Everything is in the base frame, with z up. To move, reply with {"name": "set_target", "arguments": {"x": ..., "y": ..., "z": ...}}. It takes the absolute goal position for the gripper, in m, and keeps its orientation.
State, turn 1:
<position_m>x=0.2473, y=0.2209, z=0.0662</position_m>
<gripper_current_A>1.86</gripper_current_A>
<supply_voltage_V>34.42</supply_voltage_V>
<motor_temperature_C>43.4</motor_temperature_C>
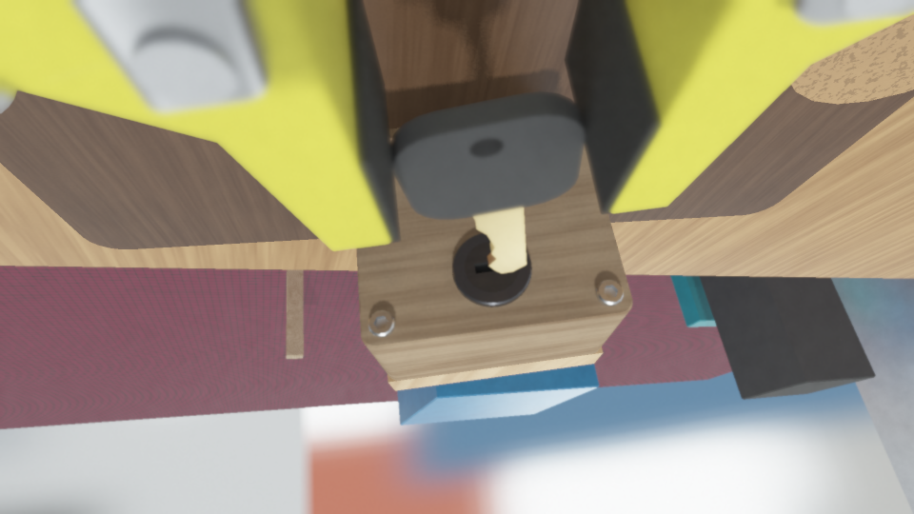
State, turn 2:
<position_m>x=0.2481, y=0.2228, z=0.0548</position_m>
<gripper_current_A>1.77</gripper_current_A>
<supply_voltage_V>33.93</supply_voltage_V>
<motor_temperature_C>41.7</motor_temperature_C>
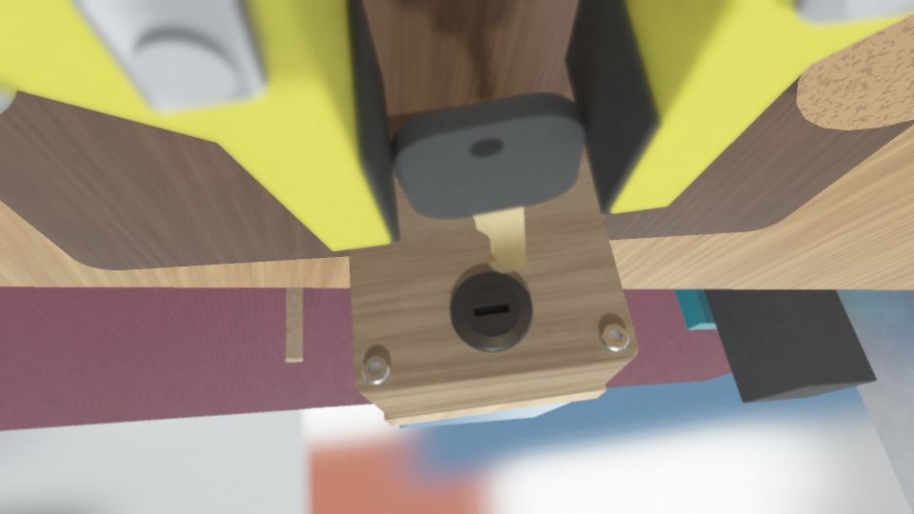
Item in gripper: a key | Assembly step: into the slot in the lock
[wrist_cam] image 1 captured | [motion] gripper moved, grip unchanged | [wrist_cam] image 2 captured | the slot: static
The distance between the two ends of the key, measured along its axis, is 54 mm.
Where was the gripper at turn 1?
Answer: x=0.2473, y=0.2209, z=0.0662
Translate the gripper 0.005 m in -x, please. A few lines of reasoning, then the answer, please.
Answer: Now at x=0.2481, y=0.2228, z=0.0548
Move by x=-0.0050, y=0.0000, z=0.0000
x: 0.2481 - 0.0050 = 0.2431
y: 0.2228 + 0.0000 = 0.2228
z: 0.0548 + 0.0000 = 0.0548
=> {"name": "set_target", "arguments": {"x": 0.2431, "y": 0.2228, "z": 0.0548}}
